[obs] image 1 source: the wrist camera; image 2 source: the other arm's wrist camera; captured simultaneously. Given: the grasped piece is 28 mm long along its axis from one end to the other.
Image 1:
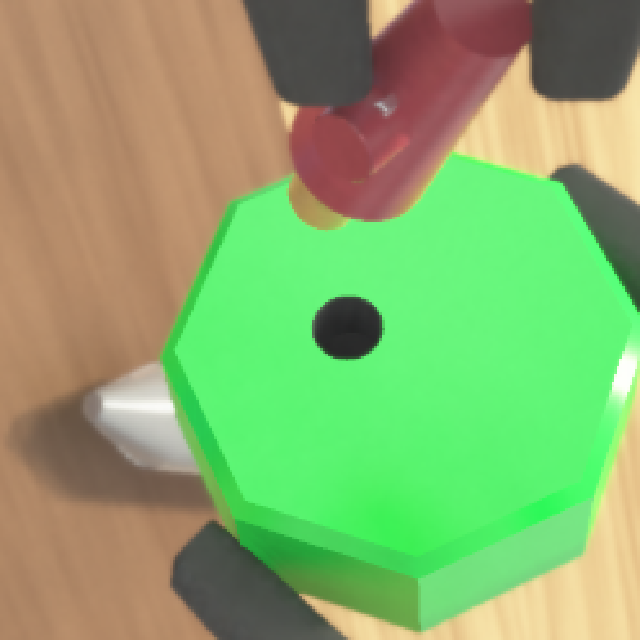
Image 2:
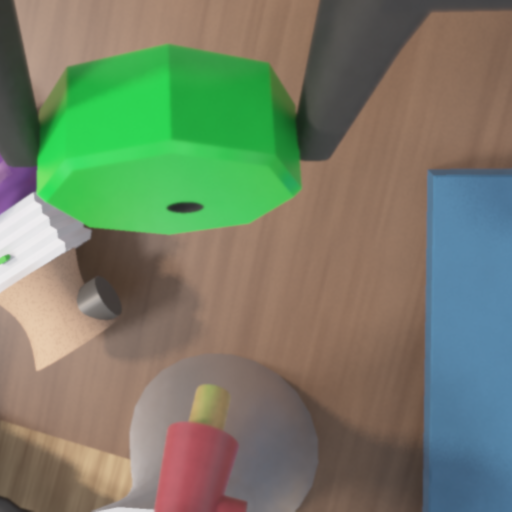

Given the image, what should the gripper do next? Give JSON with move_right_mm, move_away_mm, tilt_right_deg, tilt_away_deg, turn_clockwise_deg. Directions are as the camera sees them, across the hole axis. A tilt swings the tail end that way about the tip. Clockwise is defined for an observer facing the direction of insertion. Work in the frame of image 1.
{"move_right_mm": 1.1, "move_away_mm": 3.8, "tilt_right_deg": -24, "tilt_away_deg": 3, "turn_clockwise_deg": 0}
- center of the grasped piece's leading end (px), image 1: (320, 199)
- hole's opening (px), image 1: (347, 327)
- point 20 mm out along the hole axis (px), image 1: (337, 217)
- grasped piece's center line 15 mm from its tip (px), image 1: (402, 103)
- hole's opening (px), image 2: (185, 207)
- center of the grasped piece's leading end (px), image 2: (213, 392)
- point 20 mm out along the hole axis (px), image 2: (189, 328)
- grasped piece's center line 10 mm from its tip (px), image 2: (199, 455)
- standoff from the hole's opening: 0.030 m
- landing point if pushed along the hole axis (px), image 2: (206, 203)
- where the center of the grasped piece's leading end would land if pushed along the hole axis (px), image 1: (338, 368)
